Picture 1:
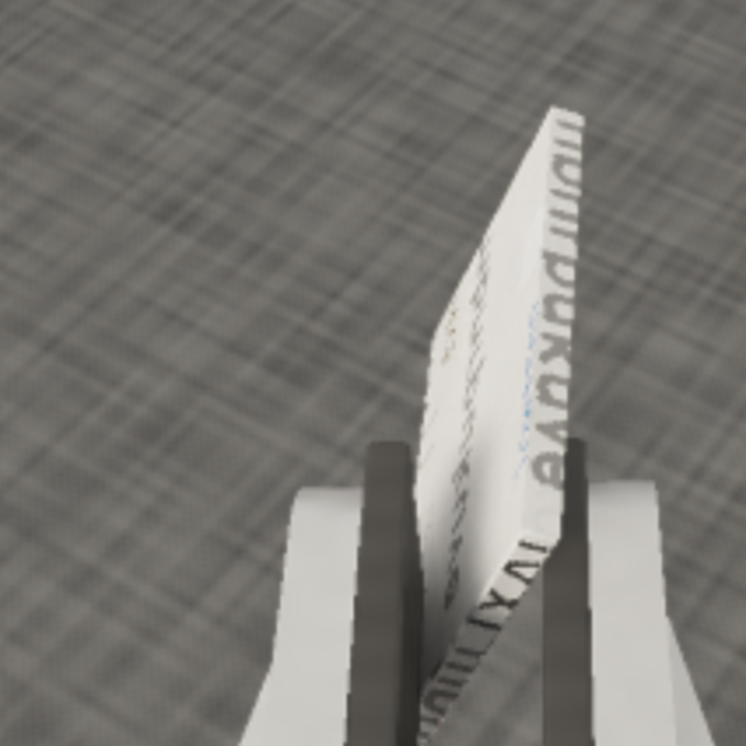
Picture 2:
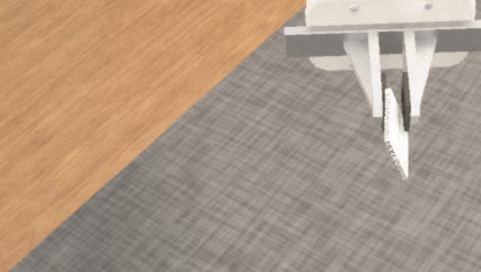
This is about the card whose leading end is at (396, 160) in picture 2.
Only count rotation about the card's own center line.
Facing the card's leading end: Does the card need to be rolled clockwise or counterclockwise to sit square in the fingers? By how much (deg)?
21 degrees clockwise
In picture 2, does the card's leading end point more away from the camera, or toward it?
toward
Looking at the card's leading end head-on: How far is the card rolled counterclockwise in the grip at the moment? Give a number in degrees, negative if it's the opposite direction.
21
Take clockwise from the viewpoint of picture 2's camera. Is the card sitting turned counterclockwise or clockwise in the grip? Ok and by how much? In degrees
21 degrees counterclockwise
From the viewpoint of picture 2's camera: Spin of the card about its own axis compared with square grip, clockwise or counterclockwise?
counterclockwise
